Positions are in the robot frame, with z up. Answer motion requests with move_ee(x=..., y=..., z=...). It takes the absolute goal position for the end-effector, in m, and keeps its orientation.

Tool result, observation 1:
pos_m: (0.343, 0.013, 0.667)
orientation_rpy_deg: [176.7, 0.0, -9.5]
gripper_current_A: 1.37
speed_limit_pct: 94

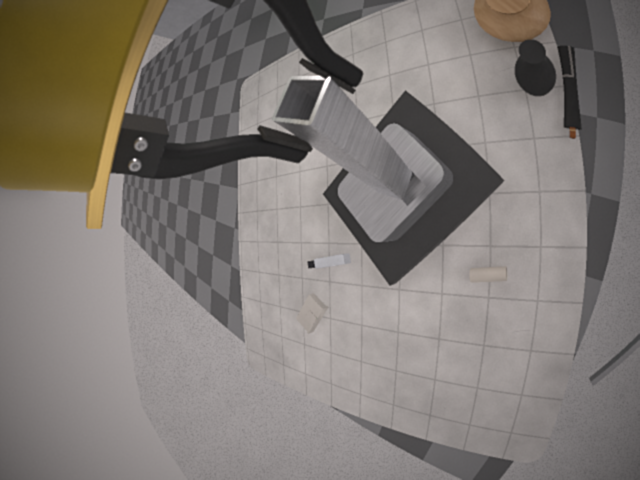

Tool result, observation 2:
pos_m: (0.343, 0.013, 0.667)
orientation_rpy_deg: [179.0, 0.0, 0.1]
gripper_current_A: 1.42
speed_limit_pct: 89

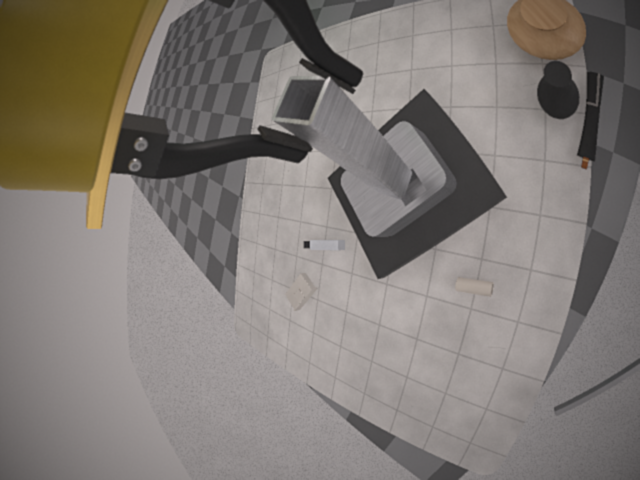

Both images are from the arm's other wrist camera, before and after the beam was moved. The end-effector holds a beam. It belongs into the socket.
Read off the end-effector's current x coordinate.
0.343 m
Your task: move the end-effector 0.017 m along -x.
move_ee(x=0.326, y=0.013, z=0.667)
